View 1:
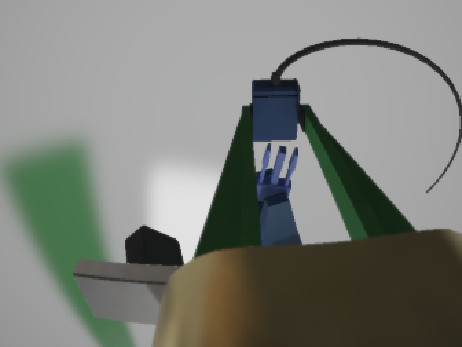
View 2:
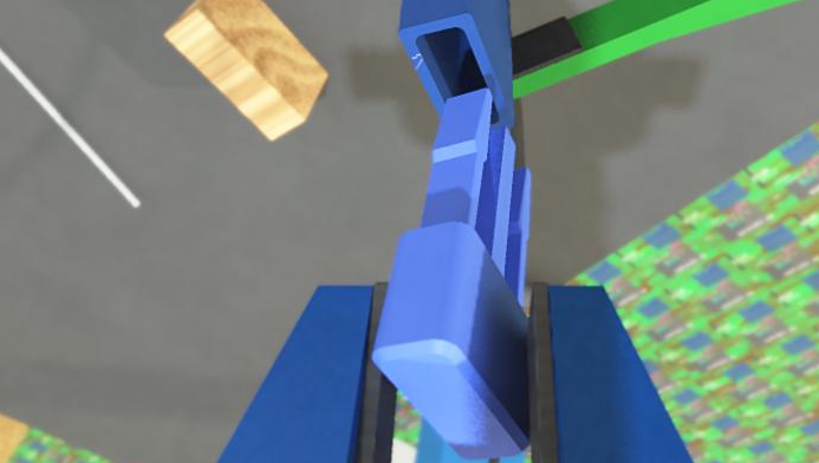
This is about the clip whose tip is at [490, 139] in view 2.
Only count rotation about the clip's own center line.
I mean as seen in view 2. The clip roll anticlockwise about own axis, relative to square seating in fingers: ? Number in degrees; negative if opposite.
23
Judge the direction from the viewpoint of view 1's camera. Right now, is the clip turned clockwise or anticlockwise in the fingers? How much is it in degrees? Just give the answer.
Clockwise, 23°
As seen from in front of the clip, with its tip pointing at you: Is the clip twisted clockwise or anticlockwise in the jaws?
Clockwise
